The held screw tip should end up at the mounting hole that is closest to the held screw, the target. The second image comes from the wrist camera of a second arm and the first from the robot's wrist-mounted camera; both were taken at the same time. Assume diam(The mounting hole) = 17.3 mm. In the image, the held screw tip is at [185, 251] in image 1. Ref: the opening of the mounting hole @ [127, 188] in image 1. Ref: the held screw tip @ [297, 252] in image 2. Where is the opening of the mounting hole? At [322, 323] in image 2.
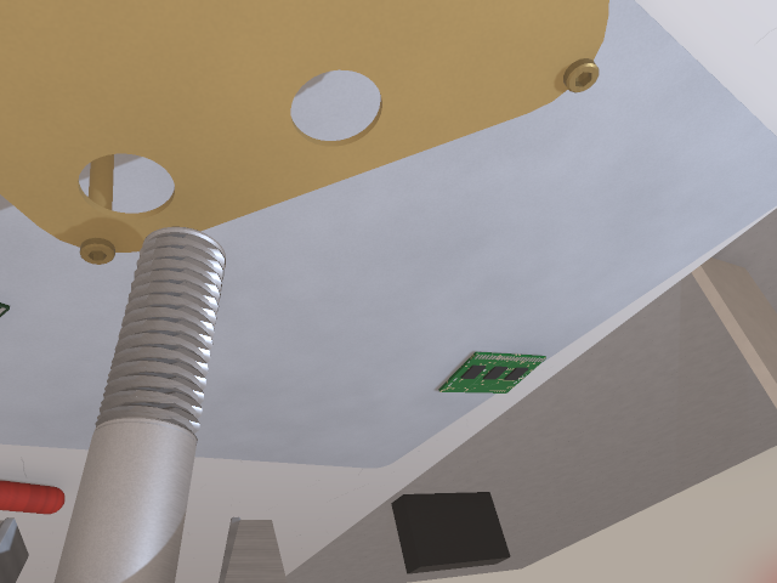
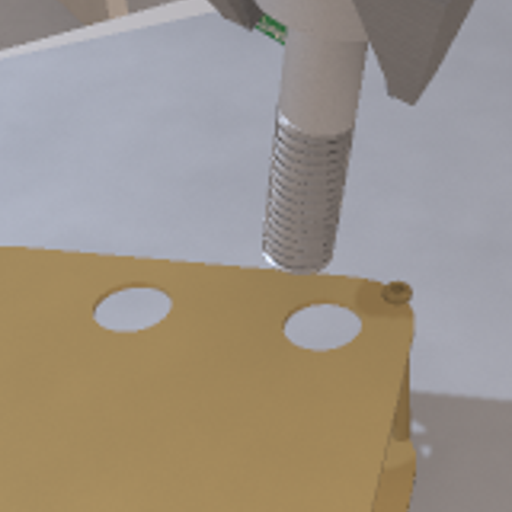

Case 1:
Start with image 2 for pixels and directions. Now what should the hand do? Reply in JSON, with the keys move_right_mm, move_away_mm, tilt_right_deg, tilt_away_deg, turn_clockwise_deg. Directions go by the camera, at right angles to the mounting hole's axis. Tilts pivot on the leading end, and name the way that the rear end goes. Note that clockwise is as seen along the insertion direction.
{"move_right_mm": 4.2, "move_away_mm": -10.2, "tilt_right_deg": -10, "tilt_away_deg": 6, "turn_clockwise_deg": 0}

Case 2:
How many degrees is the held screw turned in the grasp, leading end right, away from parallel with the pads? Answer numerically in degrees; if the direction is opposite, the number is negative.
0
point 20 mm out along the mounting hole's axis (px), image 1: [126, 268]
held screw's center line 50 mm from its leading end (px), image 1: [129, 517]
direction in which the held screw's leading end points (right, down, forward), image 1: [-0.02, -0.82, 0.58]
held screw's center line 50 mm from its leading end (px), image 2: [324, 60]
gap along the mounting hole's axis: 13 mm
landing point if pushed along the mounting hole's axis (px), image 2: [301, 296]
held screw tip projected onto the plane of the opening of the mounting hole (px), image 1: [182, 204]
